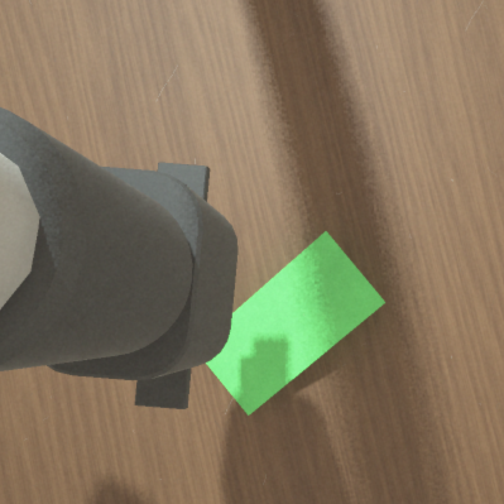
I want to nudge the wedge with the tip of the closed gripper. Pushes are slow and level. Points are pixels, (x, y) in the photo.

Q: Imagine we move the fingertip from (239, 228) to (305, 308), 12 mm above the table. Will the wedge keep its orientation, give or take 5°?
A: Yes
